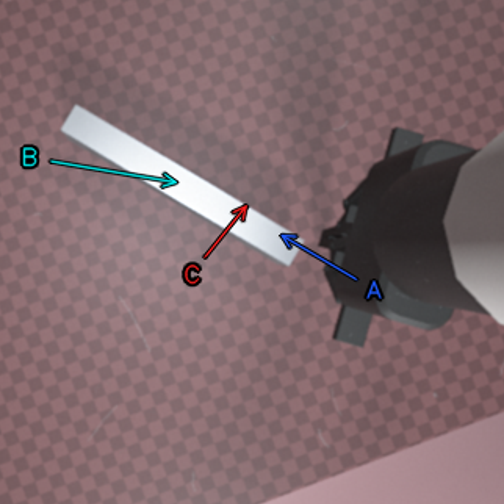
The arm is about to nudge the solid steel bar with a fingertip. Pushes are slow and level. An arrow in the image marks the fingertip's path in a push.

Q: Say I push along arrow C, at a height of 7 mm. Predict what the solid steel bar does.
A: It slides, and turns counterclockwise by about 20° (seen from above).
